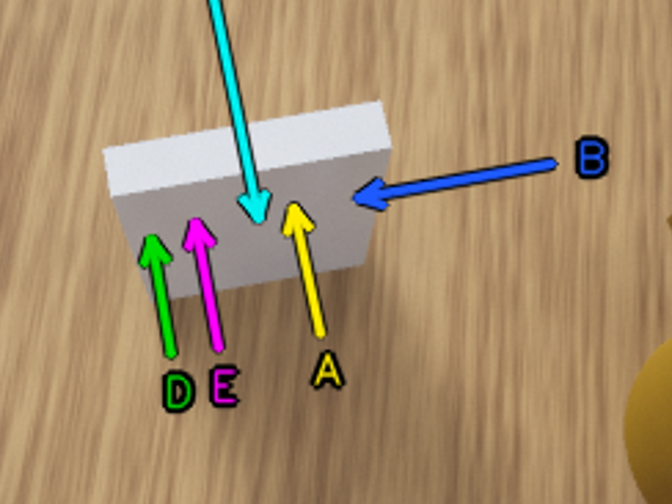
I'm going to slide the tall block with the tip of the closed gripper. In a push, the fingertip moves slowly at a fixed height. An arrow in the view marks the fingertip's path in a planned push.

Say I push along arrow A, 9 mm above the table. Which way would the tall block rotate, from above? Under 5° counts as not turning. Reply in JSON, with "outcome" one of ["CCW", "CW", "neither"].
{"outcome": "CCW"}

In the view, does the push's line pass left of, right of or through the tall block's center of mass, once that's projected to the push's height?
Right of it

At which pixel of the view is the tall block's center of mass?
[251, 214]

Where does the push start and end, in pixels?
From [320, 333] to [293, 208]
